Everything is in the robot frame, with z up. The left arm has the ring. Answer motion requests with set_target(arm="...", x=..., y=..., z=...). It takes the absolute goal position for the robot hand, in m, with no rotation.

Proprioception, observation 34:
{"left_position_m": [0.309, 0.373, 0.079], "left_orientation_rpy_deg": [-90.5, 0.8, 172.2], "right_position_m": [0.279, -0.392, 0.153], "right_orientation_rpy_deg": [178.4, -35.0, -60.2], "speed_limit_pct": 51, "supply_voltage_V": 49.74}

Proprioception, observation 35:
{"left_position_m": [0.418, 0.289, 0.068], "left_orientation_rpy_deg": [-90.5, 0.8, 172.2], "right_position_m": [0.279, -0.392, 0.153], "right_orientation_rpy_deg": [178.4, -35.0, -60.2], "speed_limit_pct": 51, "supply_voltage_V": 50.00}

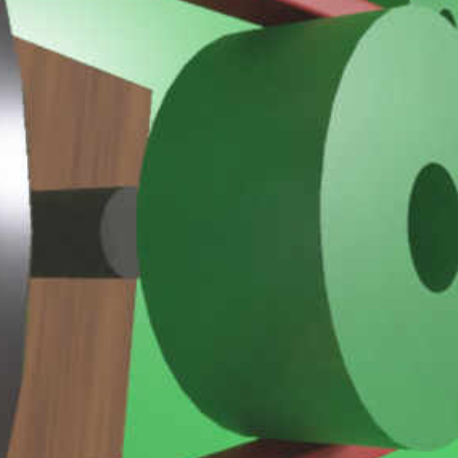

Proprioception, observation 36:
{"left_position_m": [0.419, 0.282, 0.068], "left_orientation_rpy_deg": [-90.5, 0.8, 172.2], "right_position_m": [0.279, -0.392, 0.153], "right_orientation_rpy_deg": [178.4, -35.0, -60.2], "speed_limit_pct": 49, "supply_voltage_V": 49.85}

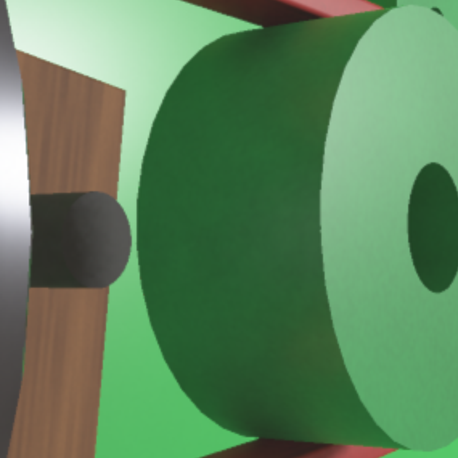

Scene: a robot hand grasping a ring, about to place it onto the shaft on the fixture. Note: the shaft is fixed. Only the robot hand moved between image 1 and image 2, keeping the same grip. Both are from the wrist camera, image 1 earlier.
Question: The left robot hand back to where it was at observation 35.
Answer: set_target(arm="left", x=0.418, y=0.289, z=0.068)

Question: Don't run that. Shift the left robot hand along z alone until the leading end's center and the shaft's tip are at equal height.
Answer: set_target(arm="left", x=0.419, y=0.282, z=0.042)
